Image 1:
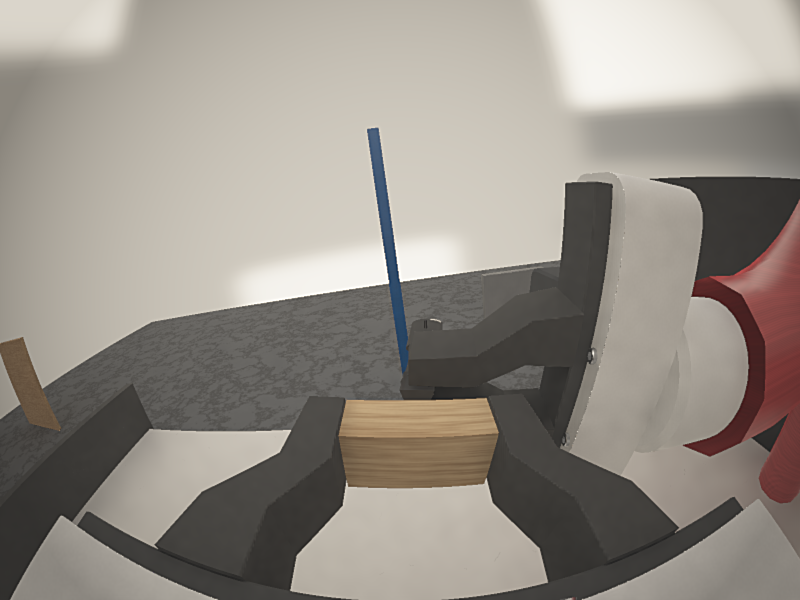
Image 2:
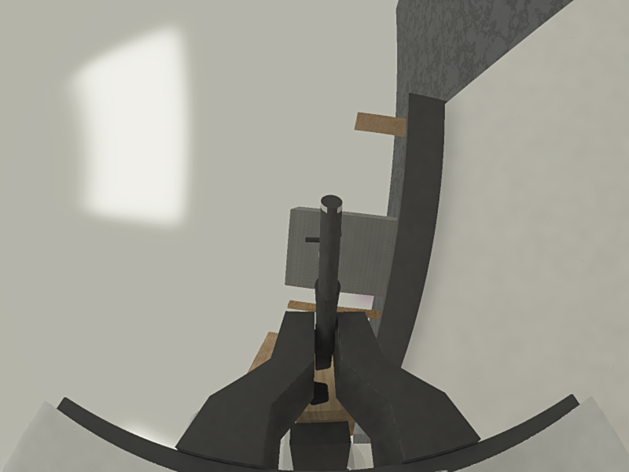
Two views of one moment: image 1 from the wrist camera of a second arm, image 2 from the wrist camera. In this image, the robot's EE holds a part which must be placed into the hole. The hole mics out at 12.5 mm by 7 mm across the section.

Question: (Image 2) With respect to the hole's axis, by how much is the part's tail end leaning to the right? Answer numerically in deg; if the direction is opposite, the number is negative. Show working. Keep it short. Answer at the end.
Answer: Tip at (323, 359)
50 mm back along its center line: (330, 230)
If it were straight, that would be at (323, 223)
The difference has a component of 5.9 px to the right
At about 3.67 px/mm, that's 5.9 / 3.67 = 1.6 mm
Its tail end leans asin(1.6 / 50) = 2° that way, so its tip points to the left
=> 2
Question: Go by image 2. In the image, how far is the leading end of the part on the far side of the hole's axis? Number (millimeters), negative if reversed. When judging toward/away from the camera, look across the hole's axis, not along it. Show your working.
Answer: Image 2: tip at (323, 359), hole at (319, 392)
Image 1: tip at (417, 396), hole at (441, 416)
Let g be the gap along the axis, d the offset away from image 2's camera, and s the offset to the right in image 2
s ≈ 1.5 mm
In image 2 it looks 12.4 mm out along the axis: 0.64 g + 0.77 d - 0.01 s = 12.4
In image 1 it looks -6.5 mm across the axis (right is positive): -0.99 d - 0.14 s = -6.5
Solving: g = 11.8 mm, d = 6.4 mm
=> 6.4
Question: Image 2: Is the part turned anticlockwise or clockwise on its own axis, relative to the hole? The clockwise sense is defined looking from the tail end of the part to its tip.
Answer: Clockwise
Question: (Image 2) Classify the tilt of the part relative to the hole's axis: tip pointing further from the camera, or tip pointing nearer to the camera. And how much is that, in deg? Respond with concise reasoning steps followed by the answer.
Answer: If it were straight, the part would be seen about 47° from end-on
It's seen about 40° from end-on
Its tail end leans 47 - 40 = 7° nearer to the camera, so its tip points further from the camera
=> 7 deg further
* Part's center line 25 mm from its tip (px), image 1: (422, 358)
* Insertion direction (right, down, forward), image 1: [0.00, 0.36, -0.93]
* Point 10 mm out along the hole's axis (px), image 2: (319, 375)
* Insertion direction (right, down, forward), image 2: [0.01, 0.97, 0.24]
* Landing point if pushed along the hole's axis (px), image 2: (322, 380)
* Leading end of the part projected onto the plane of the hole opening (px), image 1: (418, 421)
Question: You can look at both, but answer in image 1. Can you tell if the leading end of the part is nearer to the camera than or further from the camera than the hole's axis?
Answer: Further
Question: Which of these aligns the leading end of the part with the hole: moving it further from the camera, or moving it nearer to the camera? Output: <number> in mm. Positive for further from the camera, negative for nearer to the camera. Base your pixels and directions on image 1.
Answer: -0.9
